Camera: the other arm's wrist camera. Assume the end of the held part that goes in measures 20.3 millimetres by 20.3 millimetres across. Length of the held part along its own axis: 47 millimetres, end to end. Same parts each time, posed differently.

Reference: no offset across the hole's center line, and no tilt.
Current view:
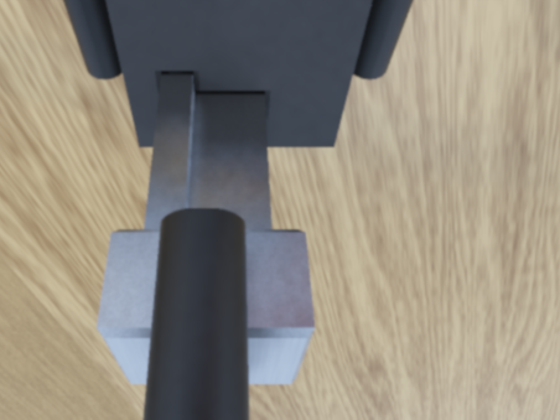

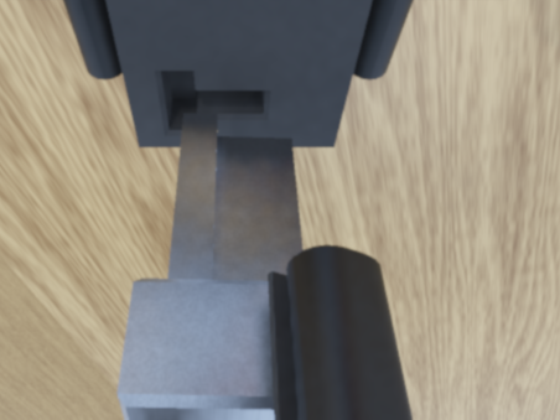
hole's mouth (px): (214, 106)

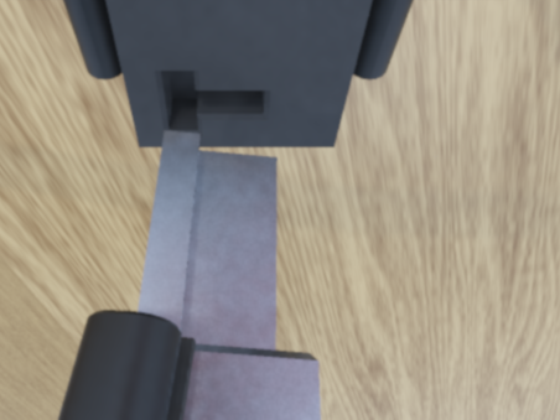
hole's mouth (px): (214, 106)

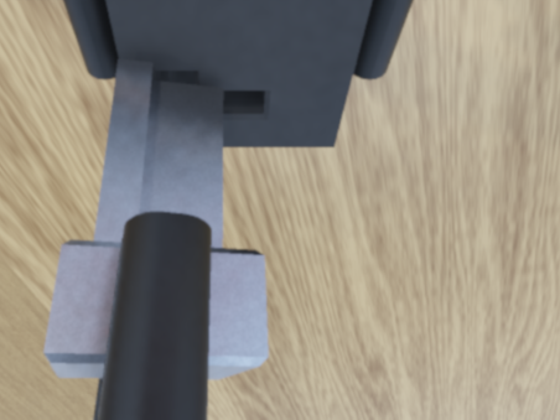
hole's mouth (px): (214, 106)

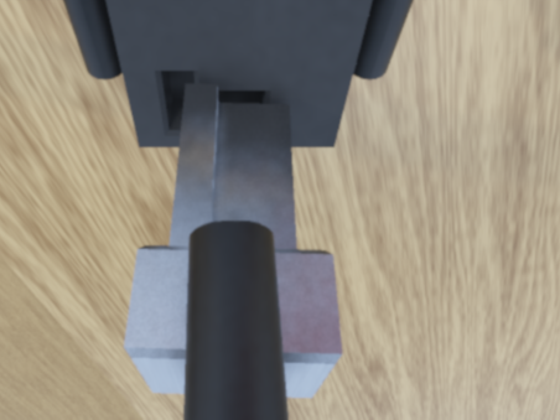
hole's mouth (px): (214, 106)

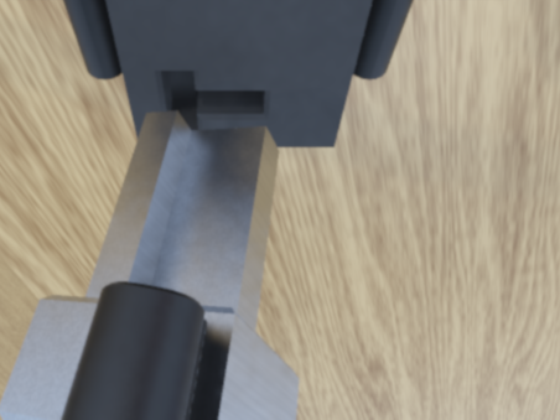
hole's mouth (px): (214, 106)

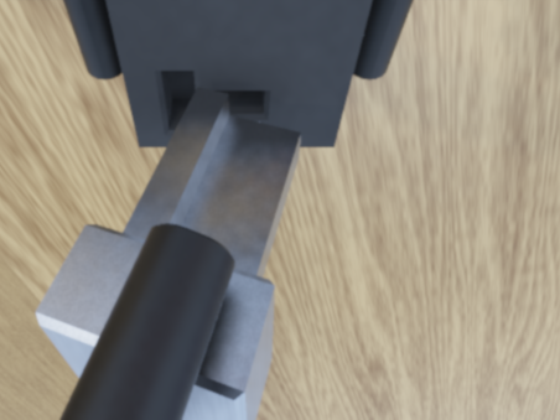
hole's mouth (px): (214, 106)

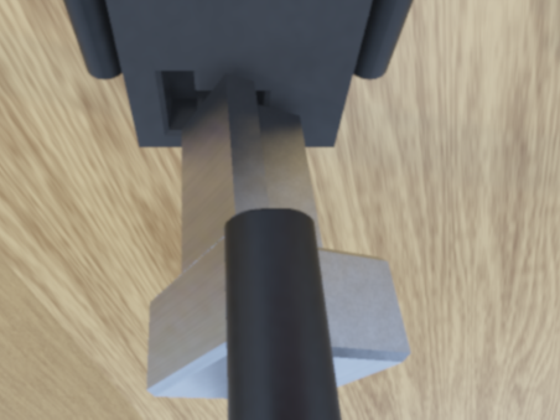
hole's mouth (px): (214, 106)
